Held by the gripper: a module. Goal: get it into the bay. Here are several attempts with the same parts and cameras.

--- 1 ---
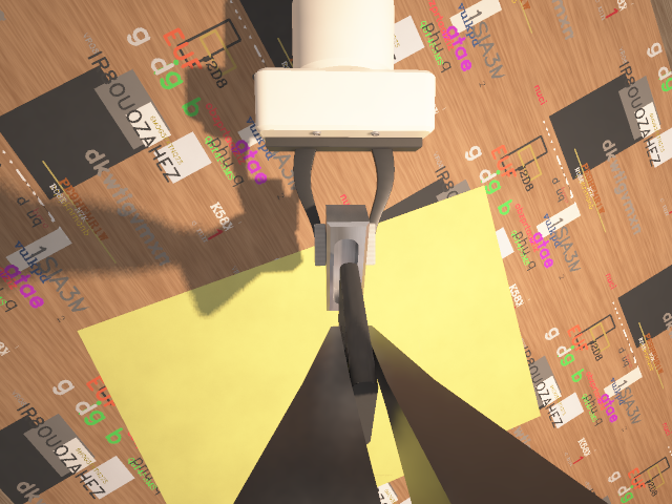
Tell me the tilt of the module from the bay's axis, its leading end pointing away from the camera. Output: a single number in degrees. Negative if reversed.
0

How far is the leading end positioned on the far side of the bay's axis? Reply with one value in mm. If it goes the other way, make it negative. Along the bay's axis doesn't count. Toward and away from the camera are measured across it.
0.0

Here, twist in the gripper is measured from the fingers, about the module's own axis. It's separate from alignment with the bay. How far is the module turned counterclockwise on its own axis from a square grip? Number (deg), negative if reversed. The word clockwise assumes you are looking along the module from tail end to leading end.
0

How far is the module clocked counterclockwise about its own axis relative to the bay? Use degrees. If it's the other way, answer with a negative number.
0

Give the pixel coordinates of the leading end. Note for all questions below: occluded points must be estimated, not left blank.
[347, 295]

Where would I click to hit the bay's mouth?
[345, 274]

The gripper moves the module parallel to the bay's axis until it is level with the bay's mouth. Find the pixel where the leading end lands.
[345, 274]

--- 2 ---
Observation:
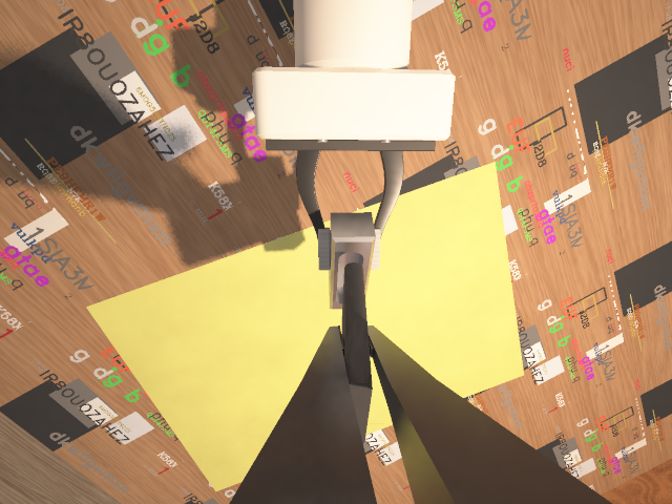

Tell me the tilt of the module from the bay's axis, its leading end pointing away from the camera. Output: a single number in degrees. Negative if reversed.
+12

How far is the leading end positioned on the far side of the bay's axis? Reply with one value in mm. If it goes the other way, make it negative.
-7.3

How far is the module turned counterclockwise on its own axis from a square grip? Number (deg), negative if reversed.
0

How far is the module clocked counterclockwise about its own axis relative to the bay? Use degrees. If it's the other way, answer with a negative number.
0

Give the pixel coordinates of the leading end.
[351, 295]

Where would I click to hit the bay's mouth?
[349, 280]

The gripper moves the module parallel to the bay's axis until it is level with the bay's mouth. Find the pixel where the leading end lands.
[349, 273]

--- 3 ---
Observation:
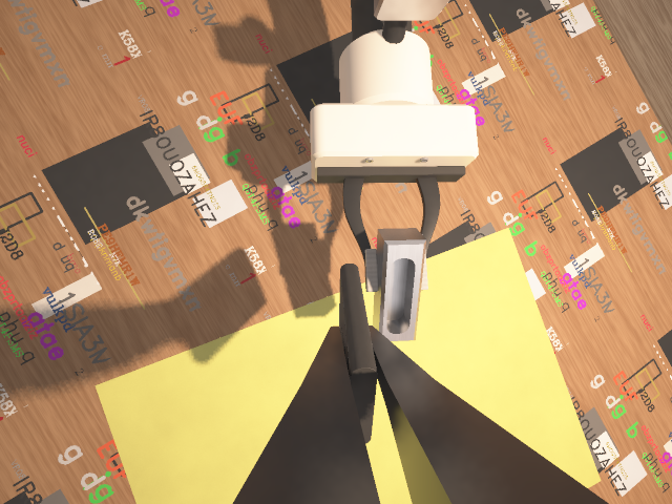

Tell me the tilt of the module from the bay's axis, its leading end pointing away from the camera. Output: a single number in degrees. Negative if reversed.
-6

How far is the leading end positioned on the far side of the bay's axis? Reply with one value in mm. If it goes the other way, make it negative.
-14.1

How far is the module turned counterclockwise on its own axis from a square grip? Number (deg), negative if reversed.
0

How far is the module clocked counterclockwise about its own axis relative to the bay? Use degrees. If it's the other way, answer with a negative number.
0

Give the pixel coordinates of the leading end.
[348, 298]

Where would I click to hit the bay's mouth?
[400, 297]

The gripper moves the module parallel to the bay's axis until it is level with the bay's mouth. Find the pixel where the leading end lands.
[347, 294]

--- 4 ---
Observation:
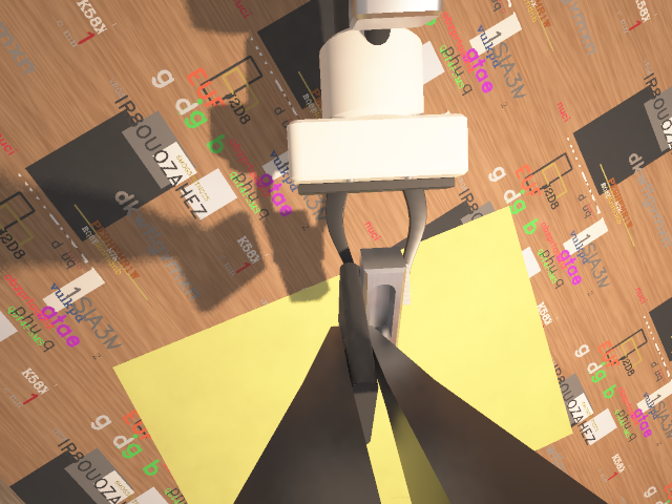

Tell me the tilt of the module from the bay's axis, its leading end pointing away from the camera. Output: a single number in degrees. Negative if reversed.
0

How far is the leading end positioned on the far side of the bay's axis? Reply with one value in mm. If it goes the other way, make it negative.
-25.1

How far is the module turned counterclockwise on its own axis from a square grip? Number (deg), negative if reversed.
0

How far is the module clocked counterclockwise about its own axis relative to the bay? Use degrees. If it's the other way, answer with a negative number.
-3

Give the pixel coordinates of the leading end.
[347, 295]

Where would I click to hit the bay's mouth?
[381, 316]

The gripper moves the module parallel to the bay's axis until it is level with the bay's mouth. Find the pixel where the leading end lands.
[347, 291]

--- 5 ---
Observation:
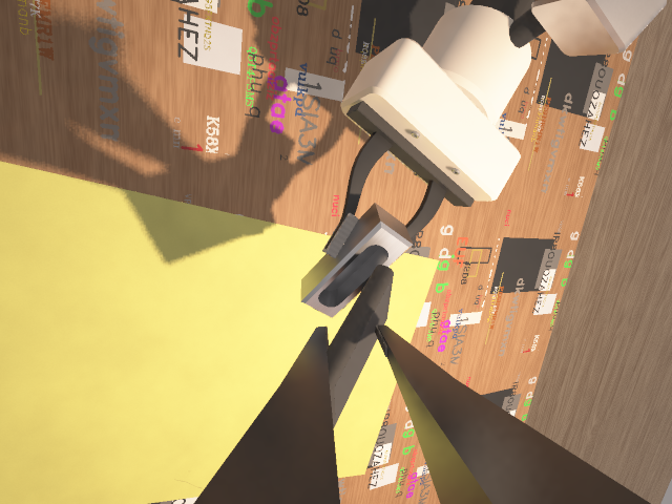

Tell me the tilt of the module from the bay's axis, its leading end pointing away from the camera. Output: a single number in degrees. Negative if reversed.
-2

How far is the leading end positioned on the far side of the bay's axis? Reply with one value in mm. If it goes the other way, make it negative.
+10.9

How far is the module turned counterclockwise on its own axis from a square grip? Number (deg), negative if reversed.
+3

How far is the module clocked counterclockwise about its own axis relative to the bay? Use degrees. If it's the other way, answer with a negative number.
+38

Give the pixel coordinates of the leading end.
[381, 294]

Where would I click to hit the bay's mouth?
[352, 277]

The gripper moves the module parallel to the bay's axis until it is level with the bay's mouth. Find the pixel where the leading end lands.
[380, 287]

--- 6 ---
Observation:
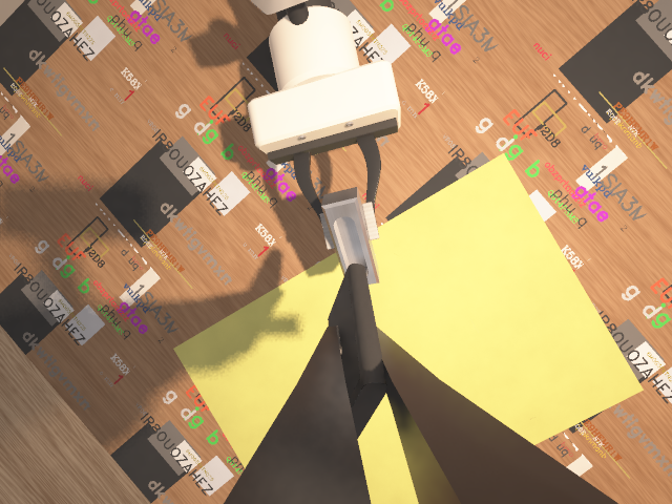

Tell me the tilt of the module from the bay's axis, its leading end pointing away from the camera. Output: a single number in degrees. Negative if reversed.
-5

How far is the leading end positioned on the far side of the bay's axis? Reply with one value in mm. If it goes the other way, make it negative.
+0.8

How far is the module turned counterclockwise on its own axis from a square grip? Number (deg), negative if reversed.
-15

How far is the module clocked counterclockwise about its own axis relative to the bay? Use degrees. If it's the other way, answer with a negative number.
-32

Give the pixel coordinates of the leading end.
[345, 295]

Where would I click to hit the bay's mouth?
[351, 250]

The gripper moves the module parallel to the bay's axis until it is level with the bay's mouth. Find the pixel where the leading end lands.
[348, 250]

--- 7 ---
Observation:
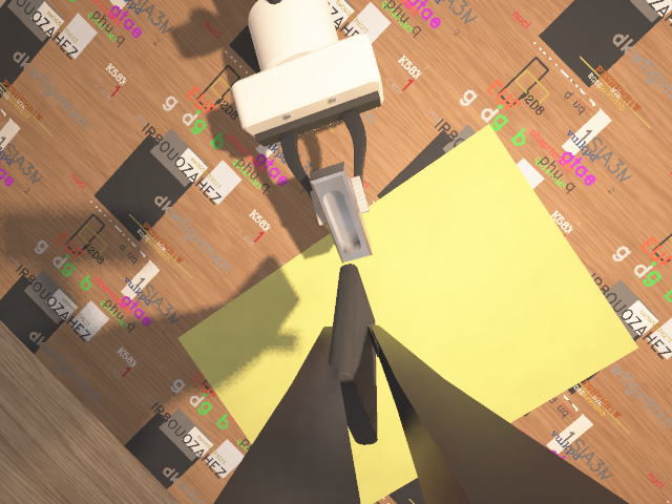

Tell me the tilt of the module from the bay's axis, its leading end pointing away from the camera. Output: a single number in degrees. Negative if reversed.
-1

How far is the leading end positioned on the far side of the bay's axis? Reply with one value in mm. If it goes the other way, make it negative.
+14.7

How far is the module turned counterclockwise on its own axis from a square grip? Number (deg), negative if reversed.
+18

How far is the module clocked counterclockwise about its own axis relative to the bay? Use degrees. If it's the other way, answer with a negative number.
-2

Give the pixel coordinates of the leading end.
[358, 297]

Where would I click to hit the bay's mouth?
[342, 223]

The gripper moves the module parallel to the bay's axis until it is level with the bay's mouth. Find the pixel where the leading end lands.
[355, 241]

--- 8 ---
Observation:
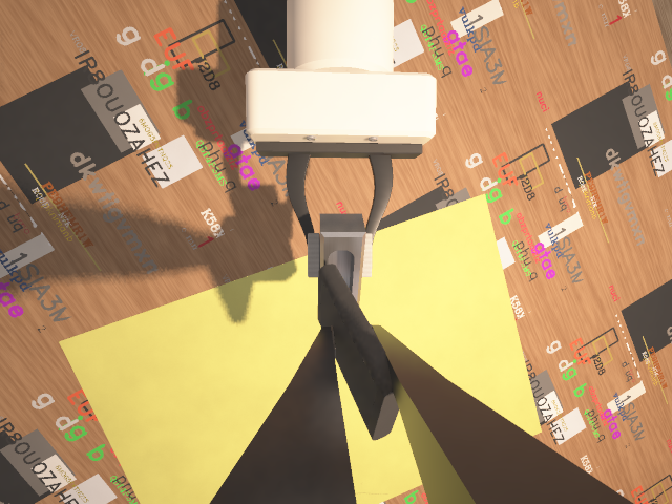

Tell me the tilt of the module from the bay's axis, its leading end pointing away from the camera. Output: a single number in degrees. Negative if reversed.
-9

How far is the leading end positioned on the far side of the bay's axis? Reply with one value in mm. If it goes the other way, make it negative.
-1.4

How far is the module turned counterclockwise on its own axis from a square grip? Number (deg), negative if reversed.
-1

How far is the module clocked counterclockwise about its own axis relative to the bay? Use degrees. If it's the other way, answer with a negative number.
+1

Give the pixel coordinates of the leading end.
[326, 294]

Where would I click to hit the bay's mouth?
[339, 286]

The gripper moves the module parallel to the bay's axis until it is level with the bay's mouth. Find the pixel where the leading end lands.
[326, 285]
